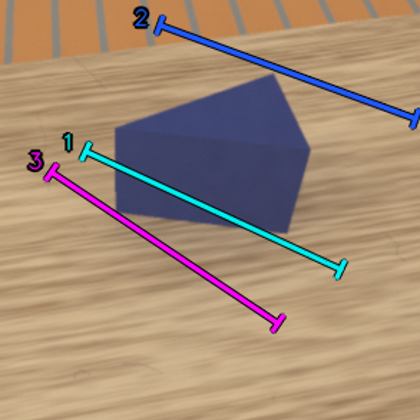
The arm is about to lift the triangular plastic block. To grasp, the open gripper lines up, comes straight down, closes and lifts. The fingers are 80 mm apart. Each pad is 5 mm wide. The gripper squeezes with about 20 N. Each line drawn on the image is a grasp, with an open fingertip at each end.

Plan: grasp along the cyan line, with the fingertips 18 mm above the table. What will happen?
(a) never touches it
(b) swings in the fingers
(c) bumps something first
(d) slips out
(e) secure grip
e
